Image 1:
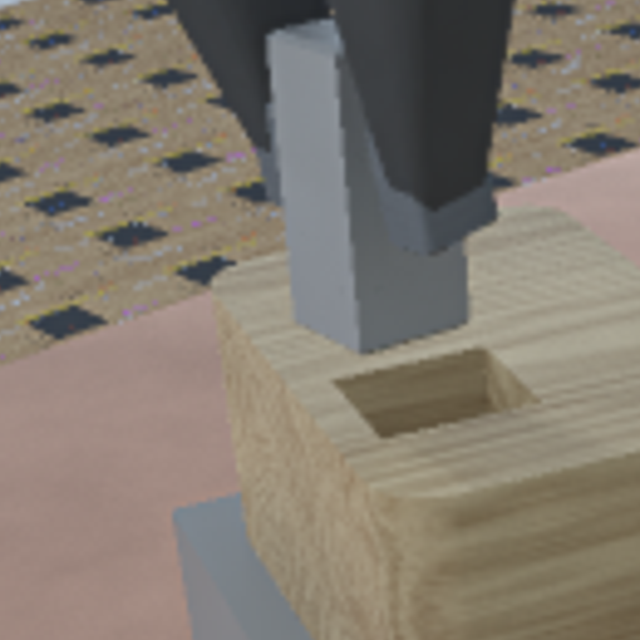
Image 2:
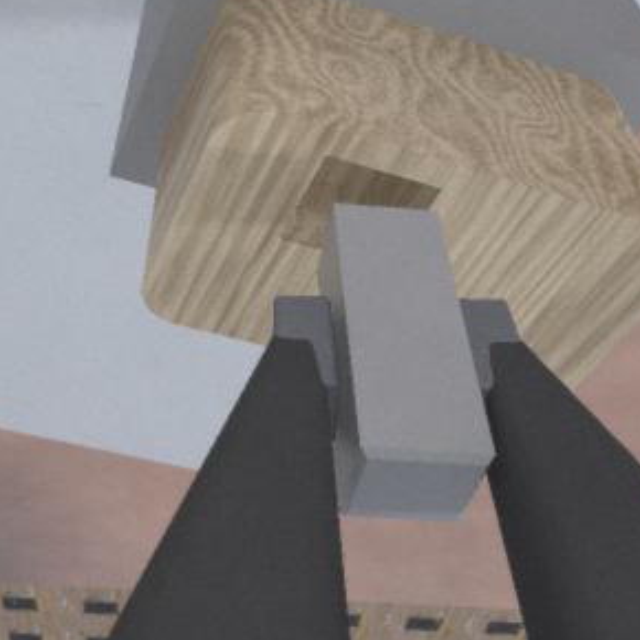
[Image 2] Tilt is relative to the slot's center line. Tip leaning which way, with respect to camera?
Toward the camera.
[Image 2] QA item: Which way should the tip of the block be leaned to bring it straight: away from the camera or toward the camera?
The tip should be leaned 2° away from the camera.
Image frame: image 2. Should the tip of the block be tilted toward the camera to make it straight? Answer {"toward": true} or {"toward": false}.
{"toward": false}
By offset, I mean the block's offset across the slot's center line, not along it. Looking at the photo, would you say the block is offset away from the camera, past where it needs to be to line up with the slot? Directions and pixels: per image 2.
No
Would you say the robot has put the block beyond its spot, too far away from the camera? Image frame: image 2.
No
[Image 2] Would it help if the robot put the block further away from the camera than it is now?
Yes
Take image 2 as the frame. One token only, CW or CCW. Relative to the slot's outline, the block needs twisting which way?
CW
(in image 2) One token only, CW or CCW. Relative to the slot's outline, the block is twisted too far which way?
CCW
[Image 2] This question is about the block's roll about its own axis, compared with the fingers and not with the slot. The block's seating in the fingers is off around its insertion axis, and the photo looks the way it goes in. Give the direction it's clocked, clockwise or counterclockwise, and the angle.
clockwise, 6°
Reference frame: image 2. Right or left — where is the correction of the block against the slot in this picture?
Left
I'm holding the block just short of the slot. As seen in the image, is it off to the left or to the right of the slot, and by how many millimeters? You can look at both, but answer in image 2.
To the right, 2.1 mm
